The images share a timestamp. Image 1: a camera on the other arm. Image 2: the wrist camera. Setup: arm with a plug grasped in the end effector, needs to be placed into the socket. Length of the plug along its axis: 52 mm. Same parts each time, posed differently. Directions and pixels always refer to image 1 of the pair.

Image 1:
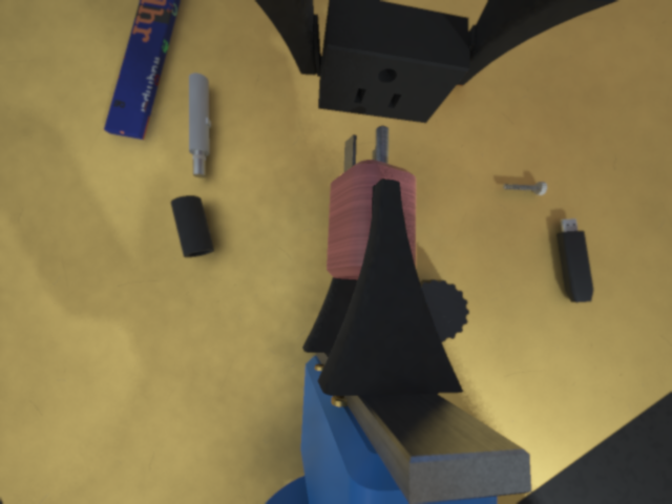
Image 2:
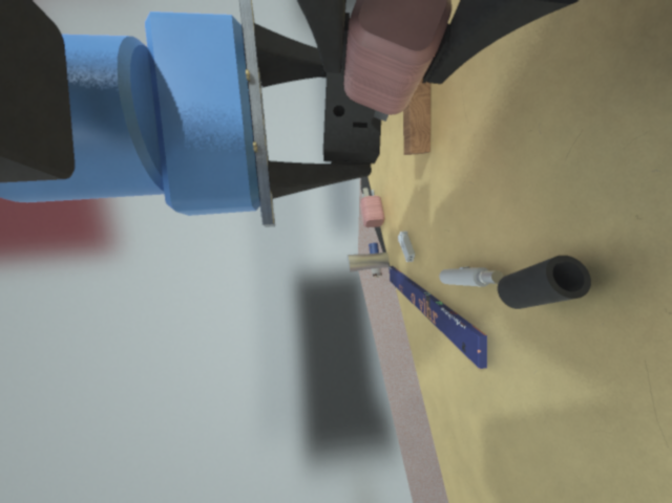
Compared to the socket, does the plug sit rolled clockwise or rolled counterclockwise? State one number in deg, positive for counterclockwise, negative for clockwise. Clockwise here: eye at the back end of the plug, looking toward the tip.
-19
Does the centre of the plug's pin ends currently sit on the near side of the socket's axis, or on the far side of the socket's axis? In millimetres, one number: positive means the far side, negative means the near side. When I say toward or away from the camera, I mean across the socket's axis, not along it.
+10.2
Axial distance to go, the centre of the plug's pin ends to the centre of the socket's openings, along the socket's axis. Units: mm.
11.4 mm

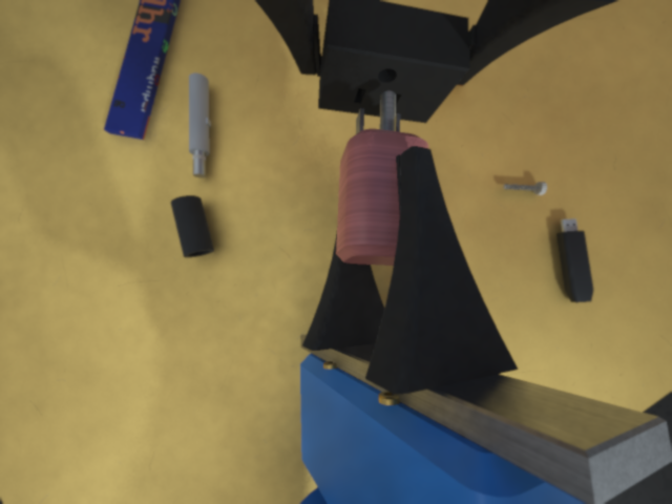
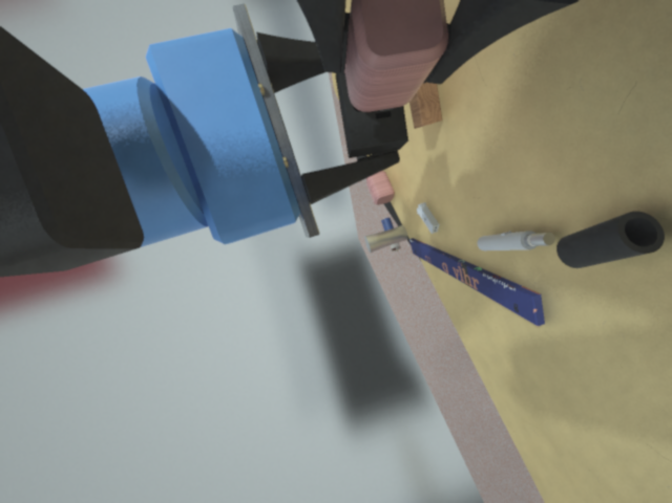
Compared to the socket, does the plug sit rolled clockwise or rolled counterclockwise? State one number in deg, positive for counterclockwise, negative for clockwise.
0
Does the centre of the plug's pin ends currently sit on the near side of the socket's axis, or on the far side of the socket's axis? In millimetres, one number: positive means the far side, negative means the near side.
+0.1
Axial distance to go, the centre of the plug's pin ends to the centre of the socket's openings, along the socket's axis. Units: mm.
6.5 mm
